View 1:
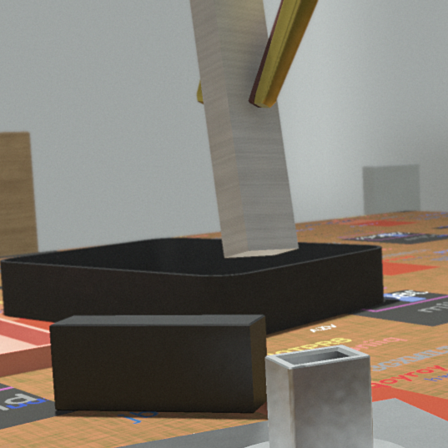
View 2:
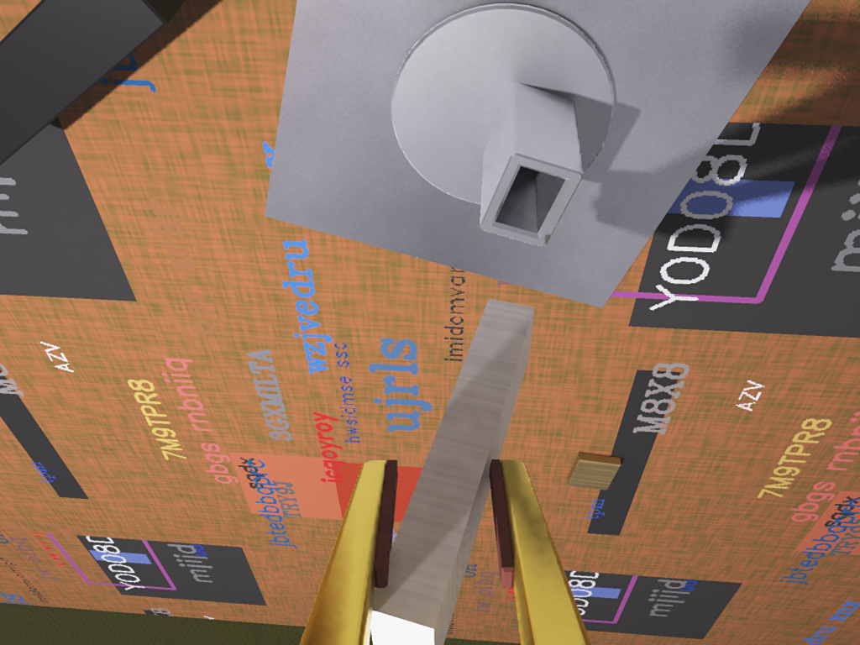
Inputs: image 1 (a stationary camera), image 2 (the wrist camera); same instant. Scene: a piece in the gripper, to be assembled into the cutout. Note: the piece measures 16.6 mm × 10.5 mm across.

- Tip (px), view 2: (509, 330)
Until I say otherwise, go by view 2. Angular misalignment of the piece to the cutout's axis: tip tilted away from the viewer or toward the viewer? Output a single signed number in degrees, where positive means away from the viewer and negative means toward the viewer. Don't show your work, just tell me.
5
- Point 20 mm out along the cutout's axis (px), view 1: (313, 283)
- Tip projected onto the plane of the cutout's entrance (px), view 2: (509, 247)
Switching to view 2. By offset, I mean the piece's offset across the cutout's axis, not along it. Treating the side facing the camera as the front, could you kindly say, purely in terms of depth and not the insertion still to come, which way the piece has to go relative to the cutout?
Toward the front
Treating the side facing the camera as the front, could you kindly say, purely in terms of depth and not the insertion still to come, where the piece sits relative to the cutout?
Behind it
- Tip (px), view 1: (261, 253)
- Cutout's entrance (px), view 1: (317, 355)
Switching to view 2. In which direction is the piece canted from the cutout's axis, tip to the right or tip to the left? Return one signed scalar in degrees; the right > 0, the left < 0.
12
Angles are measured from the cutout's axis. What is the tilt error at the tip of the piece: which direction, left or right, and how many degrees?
Right, 12°
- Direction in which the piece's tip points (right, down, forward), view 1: [0.15, 0.98, -0.10]
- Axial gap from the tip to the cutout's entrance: 29.5 mm
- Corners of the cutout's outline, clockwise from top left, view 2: (520, 168), (565, 181), (537, 235), (495, 223)
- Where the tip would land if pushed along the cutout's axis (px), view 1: (267, 363)
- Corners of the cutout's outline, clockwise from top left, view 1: (279, 356), (337, 347), (355, 354), (295, 363)
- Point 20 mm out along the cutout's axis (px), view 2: (530, 257)
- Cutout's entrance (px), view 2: (529, 203)
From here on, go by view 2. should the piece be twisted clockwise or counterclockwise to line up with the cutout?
clockwise
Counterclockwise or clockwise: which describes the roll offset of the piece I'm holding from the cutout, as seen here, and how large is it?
Counterclockwise, 18°.
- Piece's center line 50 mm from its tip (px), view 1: (236, 69)
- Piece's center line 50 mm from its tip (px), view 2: (448, 509)
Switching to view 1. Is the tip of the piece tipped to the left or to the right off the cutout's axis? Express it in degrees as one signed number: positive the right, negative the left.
5
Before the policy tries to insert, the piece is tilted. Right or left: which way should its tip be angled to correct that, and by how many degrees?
Left, 5 degrees
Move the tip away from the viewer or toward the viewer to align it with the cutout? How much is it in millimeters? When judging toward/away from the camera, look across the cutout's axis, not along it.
Away, 6.0 mm
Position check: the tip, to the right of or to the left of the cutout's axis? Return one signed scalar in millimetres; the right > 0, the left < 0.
-13.4
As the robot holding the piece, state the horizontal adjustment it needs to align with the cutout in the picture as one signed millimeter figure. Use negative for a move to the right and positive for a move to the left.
-13.4 mm
